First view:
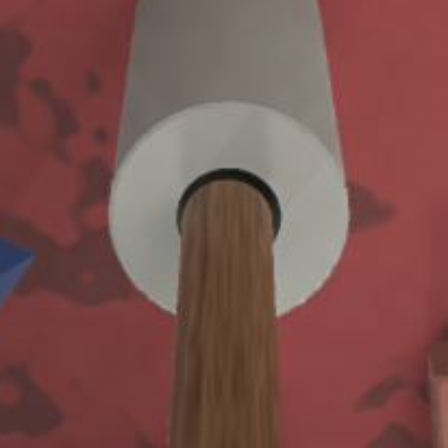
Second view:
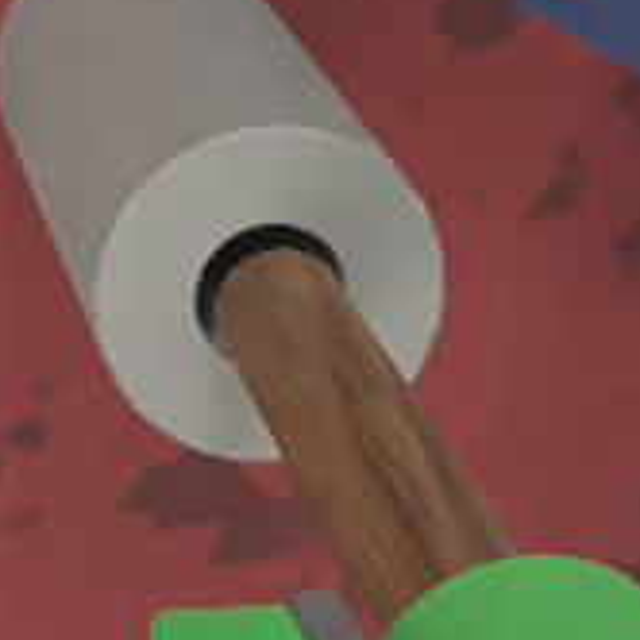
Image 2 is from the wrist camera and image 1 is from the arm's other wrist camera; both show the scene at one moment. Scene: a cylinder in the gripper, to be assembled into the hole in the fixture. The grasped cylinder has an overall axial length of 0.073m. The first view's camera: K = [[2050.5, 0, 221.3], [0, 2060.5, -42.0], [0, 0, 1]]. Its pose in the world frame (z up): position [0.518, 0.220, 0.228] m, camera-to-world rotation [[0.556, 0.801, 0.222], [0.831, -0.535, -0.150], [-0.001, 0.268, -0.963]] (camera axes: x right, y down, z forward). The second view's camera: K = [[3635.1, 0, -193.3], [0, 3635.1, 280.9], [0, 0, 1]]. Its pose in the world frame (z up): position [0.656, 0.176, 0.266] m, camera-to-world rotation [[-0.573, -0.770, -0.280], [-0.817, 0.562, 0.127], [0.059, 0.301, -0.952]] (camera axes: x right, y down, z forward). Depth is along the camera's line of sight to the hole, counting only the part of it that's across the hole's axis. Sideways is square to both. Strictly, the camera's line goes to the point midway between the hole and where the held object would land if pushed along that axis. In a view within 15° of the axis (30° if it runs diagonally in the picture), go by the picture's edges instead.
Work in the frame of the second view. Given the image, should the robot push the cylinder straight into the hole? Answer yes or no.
Yes. It's lined up and straight, so guide it straight in.
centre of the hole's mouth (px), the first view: [228, 217]
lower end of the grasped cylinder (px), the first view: [227, 222]
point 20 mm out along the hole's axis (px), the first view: [229, 315]
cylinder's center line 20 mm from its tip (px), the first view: [225, 321]
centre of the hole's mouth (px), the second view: [271, 297]
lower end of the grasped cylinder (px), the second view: [278, 311]
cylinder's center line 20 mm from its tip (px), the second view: [347, 423]
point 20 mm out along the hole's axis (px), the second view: [336, 407]
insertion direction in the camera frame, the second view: [-0.06, -0.30, 0.95]
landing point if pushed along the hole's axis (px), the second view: [273, 302]
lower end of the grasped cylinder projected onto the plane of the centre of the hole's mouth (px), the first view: [227, 214]

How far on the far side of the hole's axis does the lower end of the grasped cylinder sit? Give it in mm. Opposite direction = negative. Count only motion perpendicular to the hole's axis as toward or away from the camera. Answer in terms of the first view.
-0.3
